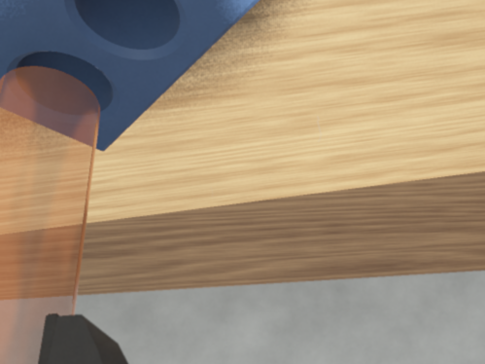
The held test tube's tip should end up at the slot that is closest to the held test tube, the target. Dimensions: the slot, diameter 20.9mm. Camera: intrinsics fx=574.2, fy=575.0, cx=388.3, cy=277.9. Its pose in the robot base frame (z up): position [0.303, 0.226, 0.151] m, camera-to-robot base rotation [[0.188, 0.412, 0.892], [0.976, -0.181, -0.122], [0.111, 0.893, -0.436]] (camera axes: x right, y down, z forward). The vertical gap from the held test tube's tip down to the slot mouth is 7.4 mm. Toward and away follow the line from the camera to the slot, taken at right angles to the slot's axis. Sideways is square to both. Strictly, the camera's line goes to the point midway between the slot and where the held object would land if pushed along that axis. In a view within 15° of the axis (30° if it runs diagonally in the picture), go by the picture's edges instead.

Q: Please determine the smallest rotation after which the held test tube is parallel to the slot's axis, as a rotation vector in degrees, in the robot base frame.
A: [3, 3, 0]

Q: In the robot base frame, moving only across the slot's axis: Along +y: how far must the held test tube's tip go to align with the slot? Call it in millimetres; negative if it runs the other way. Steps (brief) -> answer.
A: Move right ≈ 2.3 mm, along [0.69, 0.72, 0.00]
Move to the far side ≈ 4.1 mm, along [0.72, -0.69, 0.00]
y: 2.3 × 0.72 + 4.1 × -0.69 = -1.2 mm
Answer: -1.2

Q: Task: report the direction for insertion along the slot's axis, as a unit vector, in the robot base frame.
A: [0.00, 0.00, -1.00]

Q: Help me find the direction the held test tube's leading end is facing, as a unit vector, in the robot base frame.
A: [0.05, -0.05, -1.00]

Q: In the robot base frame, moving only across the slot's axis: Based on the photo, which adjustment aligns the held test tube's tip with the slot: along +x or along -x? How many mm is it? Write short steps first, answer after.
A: Move right ≈ 2.3 mm, along [0.69, 0.72, 0.00]
Move to the far side ≈ 4.1 mm, along [0.72, -0.69, 0.00]
x: 2.3 × 0.69 + 4.1 × 0.72 = 4.5 mm
Answer: +x, 4.5 mm

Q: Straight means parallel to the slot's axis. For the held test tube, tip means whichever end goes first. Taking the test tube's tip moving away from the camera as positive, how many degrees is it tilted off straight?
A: 4°

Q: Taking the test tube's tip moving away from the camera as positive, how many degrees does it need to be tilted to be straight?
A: -4°

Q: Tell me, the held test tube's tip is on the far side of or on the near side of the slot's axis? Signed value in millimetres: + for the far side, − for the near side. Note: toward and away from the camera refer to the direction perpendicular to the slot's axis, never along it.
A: -4.1

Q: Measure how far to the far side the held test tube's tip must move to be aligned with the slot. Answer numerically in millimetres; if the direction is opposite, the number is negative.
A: 4.1

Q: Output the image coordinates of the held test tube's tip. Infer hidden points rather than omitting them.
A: (51, 99)

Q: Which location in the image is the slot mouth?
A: (65, 90)

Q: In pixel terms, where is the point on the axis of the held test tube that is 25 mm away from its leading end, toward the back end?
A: (35, 184)

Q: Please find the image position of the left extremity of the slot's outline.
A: (14, 75)

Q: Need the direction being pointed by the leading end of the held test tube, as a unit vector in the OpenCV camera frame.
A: [-0.15, -0.86, 0.48]

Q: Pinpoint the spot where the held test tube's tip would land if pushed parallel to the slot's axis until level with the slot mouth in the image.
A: (56, 75)

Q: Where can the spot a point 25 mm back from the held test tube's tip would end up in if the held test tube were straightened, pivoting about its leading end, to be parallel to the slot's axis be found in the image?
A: (34, 189)
